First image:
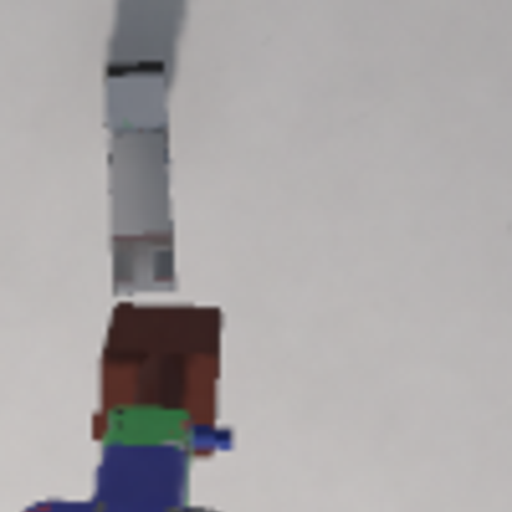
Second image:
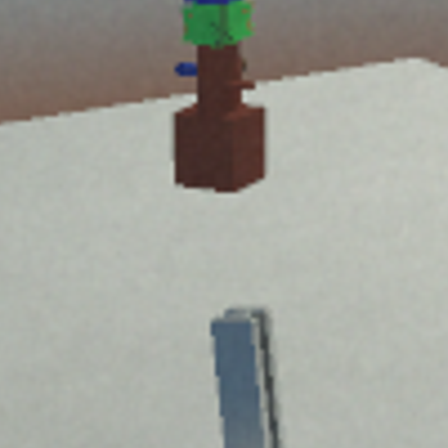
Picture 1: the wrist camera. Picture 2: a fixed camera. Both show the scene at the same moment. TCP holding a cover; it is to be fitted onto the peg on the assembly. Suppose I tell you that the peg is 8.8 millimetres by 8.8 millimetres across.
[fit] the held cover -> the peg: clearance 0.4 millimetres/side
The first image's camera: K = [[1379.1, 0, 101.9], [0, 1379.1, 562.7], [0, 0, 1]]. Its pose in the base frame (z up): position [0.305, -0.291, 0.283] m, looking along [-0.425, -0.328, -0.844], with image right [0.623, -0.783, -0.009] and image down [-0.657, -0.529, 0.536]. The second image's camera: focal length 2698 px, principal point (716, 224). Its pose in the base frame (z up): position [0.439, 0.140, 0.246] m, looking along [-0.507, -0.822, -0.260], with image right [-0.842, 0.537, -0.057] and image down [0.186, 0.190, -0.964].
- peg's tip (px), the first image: (143, 266)
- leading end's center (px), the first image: (166, 354)
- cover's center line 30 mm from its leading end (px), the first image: (147, 472)
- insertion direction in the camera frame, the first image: [0.01, -0.54, 0.84]
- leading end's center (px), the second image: (220, 181)
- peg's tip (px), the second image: (240, 312)
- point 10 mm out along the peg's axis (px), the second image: (235, 262)
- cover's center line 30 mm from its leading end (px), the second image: (218, 29)
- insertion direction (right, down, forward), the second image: [0.06, 0.96, 0.26]
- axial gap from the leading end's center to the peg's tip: 26 mm
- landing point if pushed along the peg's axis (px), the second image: (234, 309)
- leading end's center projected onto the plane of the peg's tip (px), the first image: (160, 279)

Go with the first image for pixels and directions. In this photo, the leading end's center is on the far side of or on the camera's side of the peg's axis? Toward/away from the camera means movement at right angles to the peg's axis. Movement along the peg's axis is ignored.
far side

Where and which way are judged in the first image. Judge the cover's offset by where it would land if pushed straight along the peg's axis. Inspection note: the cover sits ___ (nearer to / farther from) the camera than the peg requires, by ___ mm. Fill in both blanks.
Farther from, 2 mm

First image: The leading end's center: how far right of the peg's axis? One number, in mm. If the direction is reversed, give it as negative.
2

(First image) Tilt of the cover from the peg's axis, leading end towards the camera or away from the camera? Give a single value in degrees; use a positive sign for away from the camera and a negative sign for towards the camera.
0

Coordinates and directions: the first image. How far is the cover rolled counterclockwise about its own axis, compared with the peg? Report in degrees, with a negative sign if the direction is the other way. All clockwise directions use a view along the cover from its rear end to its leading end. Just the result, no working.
-3

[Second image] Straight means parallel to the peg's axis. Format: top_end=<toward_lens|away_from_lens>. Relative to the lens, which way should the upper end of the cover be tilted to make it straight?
top_end=away_from_lens

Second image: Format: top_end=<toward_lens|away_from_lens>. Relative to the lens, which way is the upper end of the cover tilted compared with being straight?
top_end=toward_lens
